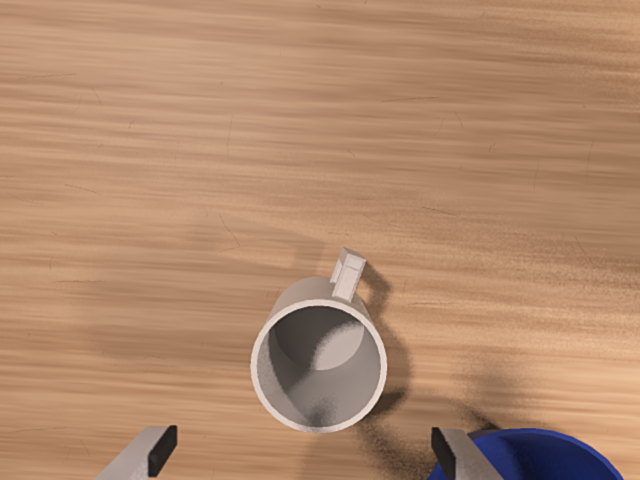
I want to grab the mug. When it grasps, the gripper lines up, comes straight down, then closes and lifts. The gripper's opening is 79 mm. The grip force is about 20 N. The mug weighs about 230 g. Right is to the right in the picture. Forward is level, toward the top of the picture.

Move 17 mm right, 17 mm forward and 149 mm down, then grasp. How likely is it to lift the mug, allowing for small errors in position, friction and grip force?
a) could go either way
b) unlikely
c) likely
a

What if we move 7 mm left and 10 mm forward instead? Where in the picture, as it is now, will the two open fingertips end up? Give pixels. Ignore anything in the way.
[154, 404] and [408, 406]

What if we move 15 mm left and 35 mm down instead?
[171, 387] and [369, 389]
